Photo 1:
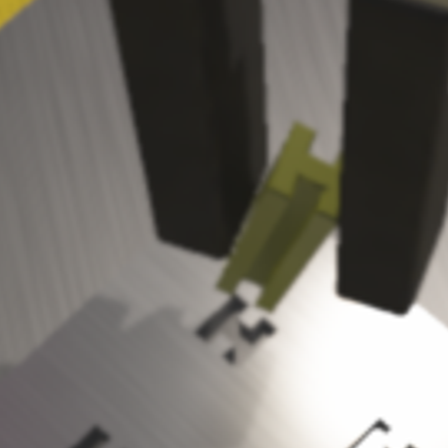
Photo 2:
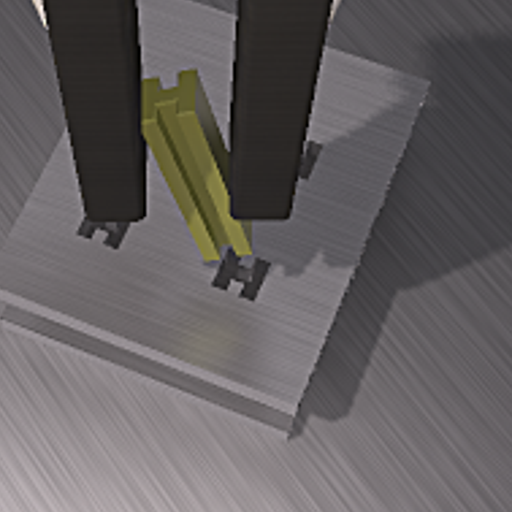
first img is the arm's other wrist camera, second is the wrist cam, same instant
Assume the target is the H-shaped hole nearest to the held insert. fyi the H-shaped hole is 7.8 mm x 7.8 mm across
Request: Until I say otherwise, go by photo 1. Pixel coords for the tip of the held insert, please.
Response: (254, 274)

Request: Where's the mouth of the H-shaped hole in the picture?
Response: (236, 330)

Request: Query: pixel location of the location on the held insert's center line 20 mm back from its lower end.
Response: (290, 215)

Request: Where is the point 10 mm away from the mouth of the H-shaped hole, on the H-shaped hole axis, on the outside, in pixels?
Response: (231, 291)

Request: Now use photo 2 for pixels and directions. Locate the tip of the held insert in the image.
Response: (229, 238)

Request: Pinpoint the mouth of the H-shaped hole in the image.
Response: (241, 274)

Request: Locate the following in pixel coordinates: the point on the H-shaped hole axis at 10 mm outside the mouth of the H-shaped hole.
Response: (244, 245)

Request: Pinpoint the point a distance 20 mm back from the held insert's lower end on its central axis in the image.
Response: (192, 155)

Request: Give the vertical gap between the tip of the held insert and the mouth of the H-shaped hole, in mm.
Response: 14

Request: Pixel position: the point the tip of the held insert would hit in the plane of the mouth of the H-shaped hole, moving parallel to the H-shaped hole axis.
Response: (225, 279)

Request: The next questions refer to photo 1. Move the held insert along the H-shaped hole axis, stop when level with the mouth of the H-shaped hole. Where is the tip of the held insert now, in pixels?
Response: (258, 330)

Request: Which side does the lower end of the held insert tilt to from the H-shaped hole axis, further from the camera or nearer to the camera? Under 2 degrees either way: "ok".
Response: Further

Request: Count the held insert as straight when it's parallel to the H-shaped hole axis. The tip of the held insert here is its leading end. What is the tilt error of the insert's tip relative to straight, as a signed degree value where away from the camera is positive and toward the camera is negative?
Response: +14°

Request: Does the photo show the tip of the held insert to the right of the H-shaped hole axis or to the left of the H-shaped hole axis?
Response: Right

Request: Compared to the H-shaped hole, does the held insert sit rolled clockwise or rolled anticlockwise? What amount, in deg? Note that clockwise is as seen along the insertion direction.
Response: 23 degrees anticlockwise

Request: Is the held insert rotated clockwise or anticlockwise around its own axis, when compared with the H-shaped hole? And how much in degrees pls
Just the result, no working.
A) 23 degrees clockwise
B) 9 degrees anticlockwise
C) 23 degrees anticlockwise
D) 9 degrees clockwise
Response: C
